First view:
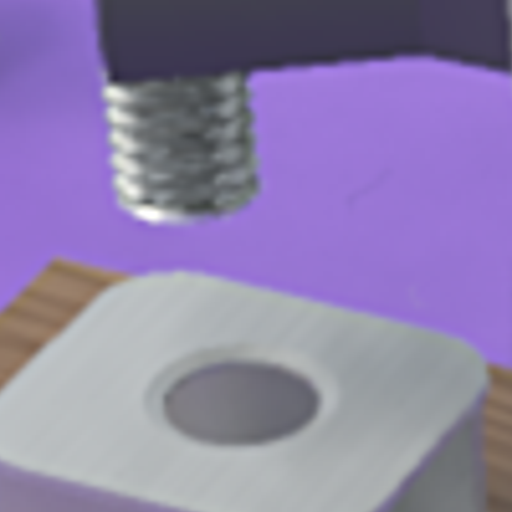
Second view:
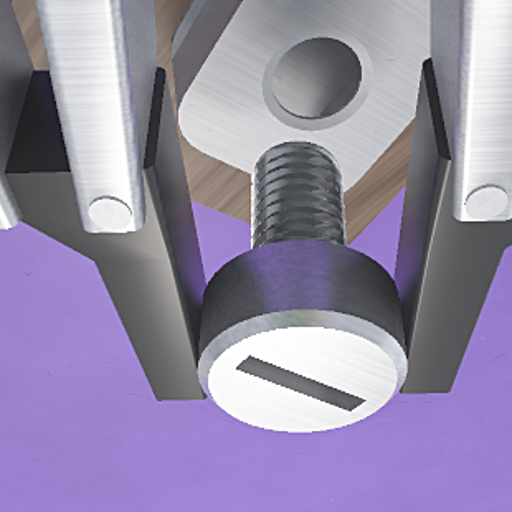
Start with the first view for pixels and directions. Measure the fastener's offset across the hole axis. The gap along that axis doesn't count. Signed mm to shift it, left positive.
-3.8 mm

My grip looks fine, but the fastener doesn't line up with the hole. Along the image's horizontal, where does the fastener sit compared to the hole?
To the left of it.

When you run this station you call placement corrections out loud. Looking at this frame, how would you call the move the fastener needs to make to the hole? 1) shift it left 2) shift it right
2

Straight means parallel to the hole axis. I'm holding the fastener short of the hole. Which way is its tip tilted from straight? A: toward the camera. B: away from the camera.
A

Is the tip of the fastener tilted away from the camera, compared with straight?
No

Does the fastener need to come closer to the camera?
Yes.

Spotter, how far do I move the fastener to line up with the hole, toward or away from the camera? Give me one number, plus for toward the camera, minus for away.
+6.9 mm

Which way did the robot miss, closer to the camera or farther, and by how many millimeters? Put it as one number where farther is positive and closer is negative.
+6.9 mm
